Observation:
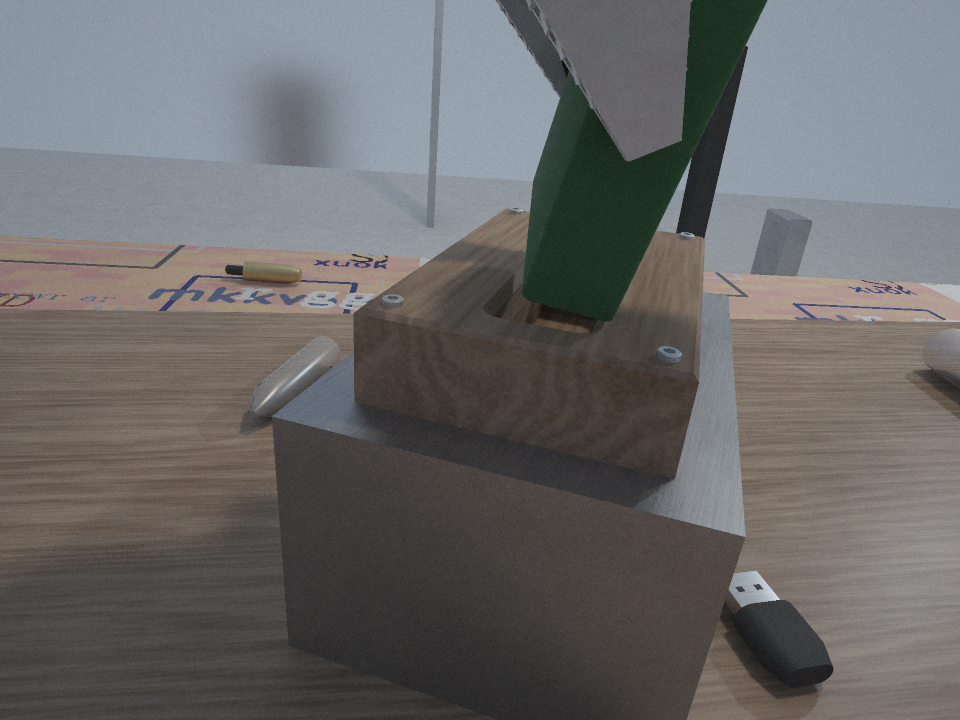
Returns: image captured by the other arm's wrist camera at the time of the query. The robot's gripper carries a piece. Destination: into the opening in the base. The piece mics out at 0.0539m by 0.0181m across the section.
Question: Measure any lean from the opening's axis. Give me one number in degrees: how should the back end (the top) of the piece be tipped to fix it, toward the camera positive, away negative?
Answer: -13°
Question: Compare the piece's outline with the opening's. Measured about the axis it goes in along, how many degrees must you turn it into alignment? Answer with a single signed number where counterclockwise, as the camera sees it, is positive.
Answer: -14 degrees
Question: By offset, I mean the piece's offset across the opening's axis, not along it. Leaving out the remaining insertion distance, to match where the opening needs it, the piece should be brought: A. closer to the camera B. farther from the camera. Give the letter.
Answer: B
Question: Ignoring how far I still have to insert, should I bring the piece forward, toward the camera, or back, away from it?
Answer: I should bring it back.
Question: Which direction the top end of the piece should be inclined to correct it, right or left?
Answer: It should be inclined to the left.
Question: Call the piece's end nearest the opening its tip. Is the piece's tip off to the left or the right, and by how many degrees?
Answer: The left, 12°
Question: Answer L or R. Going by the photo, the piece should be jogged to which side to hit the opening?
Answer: R
